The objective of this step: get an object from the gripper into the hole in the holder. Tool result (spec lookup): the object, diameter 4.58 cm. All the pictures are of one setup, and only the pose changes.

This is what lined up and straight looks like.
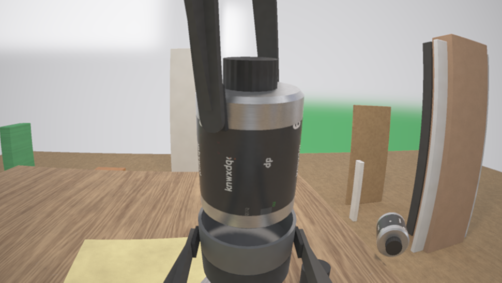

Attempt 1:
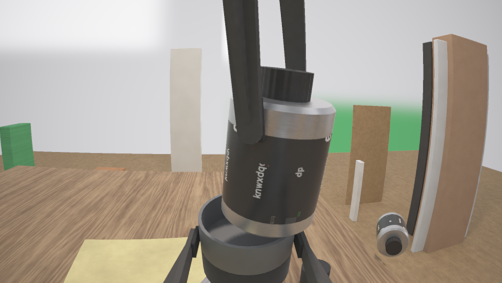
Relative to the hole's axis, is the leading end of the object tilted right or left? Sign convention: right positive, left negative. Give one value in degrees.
-5
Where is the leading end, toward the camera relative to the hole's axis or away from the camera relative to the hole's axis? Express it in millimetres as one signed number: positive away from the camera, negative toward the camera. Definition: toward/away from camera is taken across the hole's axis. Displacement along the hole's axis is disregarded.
-2
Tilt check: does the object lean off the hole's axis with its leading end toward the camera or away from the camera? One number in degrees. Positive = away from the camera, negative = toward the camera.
-4
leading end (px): [267, 211]
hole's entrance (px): [247, 215]
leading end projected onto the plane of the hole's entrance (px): [266, 218]
